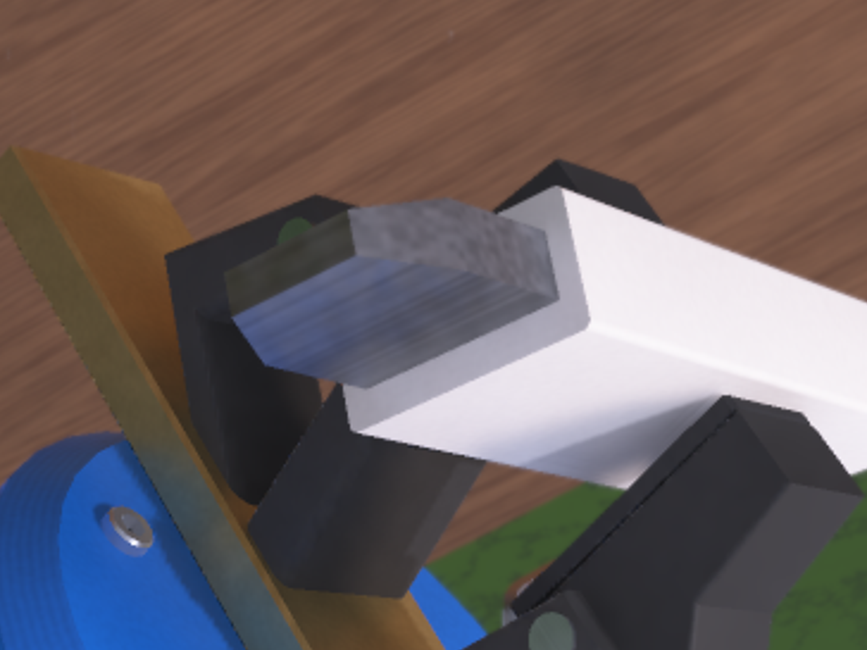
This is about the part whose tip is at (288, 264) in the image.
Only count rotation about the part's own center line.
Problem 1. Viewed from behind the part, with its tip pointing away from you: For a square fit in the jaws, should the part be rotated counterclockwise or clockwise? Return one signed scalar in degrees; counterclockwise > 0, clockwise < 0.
-22

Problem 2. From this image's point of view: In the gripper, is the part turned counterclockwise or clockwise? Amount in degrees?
clockwise, 22 deg

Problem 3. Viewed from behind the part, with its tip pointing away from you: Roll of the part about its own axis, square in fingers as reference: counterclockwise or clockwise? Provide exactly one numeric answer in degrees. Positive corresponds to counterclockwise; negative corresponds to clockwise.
22

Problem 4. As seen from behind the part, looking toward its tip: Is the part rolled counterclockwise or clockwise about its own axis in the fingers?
counterclockwise
